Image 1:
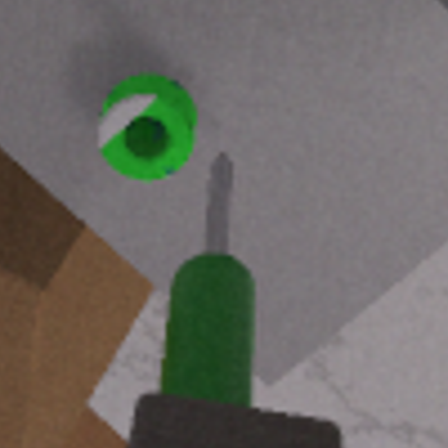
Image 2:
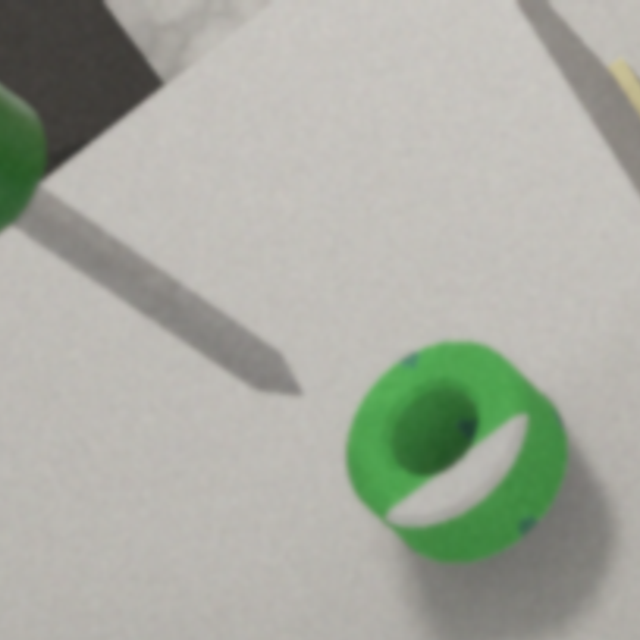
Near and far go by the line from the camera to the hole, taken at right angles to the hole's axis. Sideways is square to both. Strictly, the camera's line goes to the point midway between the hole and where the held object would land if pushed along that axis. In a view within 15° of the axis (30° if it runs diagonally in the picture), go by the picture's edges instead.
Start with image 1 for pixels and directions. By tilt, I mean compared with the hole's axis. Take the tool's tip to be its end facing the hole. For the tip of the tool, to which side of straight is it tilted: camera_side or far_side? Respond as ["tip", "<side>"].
["tip", "far_side"]

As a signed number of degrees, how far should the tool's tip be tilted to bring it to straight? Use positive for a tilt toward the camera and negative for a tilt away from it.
+5.2°

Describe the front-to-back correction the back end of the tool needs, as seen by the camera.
Leaning away from the camera

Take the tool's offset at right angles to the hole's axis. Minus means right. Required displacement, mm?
8.4 mm

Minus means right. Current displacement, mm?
-8.4 mm
